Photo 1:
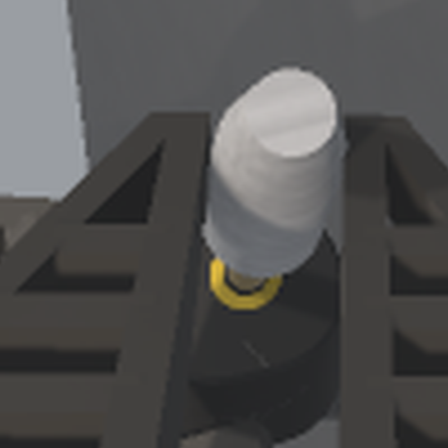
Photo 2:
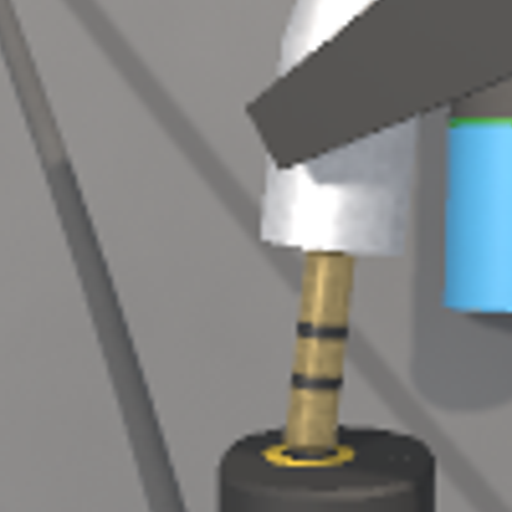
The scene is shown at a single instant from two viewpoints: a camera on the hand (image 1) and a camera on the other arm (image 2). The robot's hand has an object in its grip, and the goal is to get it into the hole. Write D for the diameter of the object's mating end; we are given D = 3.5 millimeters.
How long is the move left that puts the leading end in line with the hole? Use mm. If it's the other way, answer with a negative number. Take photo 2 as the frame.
0.0

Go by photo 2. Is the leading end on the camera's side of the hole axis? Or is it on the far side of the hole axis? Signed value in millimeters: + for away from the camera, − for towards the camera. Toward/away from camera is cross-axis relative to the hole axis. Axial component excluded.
0.0

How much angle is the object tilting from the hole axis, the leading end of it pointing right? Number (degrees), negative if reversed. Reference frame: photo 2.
-5.9
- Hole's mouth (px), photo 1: (246, 273)
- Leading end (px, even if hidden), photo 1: (246, 271)
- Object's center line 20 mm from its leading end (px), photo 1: (270, 187)
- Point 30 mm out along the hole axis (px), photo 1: (235, 111)
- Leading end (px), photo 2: (308, 449)
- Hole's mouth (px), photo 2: (309, 454)
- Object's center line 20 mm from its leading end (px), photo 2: (341, 159)
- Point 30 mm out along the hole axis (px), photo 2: (313, 18)
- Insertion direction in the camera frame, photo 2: [-0.01, 1.00, 0.04]
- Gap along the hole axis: 0.3 mm
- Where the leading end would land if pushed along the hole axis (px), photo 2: (308, 453)
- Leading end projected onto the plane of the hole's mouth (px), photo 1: (246, 272)
